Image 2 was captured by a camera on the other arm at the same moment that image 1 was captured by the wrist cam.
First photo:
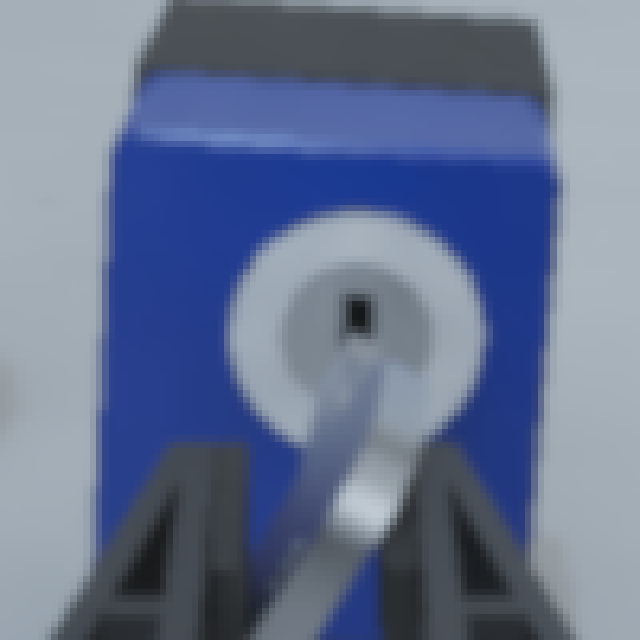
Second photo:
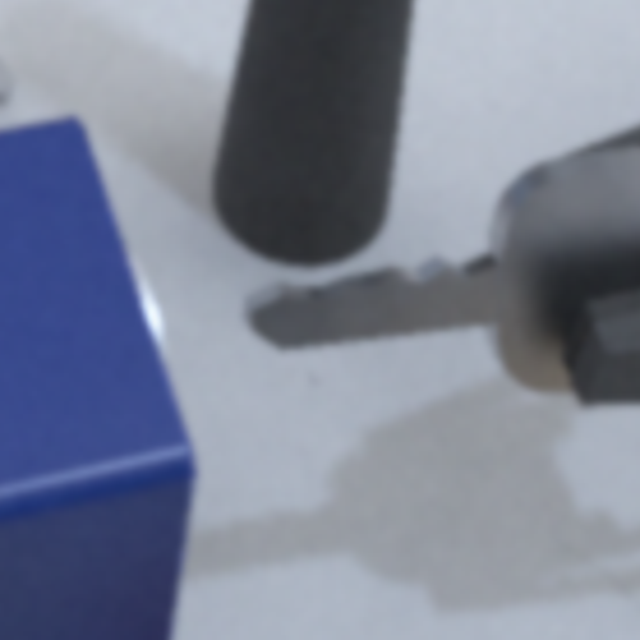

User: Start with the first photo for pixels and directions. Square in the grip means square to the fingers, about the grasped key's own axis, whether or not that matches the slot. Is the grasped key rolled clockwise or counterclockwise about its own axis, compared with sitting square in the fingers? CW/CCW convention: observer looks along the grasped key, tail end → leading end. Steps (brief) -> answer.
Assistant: Across its leading end, its midline runs from (343, 342) to (370, 357)
Square in the fingers, that would run from (341, 349) to (372, 350)
So it's rolled about 30° clockwise
=> clockwise

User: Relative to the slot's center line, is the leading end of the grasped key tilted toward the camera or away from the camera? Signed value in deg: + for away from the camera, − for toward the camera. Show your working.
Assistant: If it were straight, the grasped key would be seen about 16° from end-on
It's seen about 21° from end-on
Its tail end leans 21 - 16 = 5° away from the camera, so its leading end points toward the camera
=> -5

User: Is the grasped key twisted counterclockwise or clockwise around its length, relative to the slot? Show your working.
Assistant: Across its leading end, its midline runs from (343, 342) to (370, 357)
Matched to the slot, that would run from (341, 349) to (372, 351)
So it's rolled about 27° clockwise
=> clockwise

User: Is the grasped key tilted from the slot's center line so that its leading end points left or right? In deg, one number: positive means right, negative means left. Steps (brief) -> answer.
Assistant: Leading end at (357, 350)
30 mm back along its center line: (326, 498)
If it were straight, that would be at (349, 468)
The difference has a component of 21.0 px left
At about 14.05 px/mm, that's 21.0 / 14.05 = 1.5 mm
Its tail end leans asin(1.5 / 30) = 3° that way, so its leading end points right
=> 3

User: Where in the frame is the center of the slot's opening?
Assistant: (356, 337)

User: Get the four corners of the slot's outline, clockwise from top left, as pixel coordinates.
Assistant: (343, 294), (375, 296), (369, 379), (337, 377)

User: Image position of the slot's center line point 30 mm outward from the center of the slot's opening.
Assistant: (349, 447)

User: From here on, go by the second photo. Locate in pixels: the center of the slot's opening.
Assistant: (138, 349)

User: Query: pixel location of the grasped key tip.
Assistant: (247, 313)

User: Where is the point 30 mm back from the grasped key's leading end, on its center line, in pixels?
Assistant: (549, 277)

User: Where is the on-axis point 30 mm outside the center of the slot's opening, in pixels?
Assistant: (445, 283)

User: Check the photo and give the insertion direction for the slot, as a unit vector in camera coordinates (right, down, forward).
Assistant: [-0.96, 0.14, -0.25]

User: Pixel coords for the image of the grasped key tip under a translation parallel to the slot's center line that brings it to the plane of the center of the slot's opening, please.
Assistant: (139, 336)

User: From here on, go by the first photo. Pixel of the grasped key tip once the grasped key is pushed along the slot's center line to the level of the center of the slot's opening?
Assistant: (359, 316)

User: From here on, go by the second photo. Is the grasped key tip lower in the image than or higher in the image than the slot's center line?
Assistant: higher

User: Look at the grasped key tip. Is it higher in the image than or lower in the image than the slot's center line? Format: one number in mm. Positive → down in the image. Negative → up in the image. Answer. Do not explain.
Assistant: -1.1
